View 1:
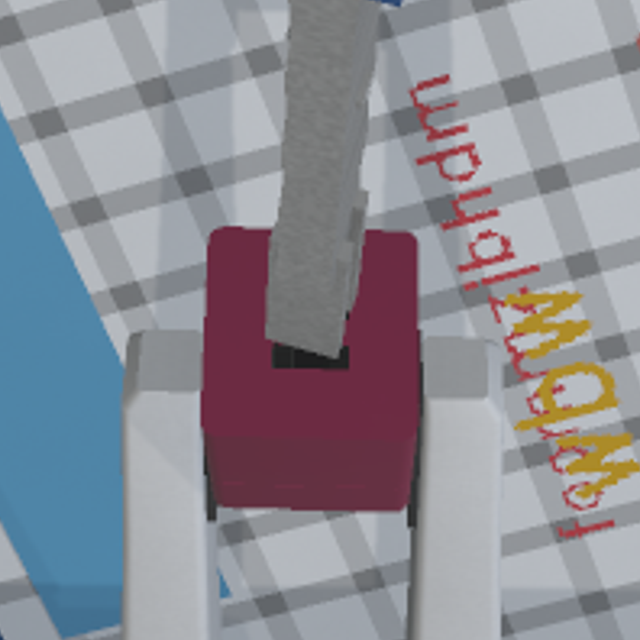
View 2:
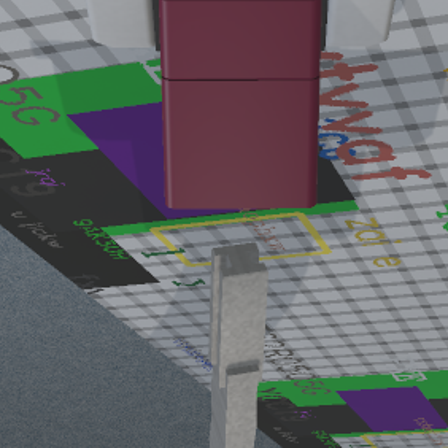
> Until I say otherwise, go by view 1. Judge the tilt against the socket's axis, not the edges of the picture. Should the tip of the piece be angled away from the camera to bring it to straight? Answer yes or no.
yes
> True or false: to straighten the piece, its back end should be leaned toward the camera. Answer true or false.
true
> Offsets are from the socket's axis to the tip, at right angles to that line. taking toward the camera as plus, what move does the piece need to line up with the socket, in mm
-2.1 mm
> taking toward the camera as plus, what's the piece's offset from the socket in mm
+2.1 mm
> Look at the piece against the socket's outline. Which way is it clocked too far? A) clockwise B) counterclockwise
A
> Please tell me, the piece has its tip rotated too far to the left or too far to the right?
Too far to the left.
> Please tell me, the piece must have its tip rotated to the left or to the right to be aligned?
To the right.
